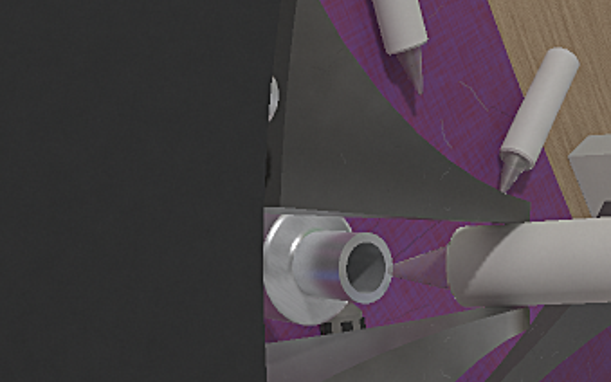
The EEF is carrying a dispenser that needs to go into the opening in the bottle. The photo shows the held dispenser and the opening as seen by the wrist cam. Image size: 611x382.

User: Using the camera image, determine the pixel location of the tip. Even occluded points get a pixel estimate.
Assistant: (390, 270)

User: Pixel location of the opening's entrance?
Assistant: (366, 268)

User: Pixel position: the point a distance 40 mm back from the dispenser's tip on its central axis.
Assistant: (557, 262)

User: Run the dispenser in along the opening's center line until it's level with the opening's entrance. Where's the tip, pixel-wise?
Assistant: (378, 269)

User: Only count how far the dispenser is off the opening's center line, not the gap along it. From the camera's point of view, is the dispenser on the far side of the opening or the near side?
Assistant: The far side

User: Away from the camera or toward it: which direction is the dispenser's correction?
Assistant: Toward the camera.

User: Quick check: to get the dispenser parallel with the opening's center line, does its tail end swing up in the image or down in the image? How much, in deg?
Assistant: down, 6°

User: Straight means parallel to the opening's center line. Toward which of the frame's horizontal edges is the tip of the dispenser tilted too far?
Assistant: Toward the bottom edge

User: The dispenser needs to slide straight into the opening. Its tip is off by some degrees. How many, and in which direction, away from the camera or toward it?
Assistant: 18 degrees, toward the camera.

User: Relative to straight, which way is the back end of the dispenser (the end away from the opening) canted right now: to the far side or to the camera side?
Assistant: Far side

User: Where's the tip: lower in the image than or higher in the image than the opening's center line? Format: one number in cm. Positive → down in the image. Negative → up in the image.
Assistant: 0.02
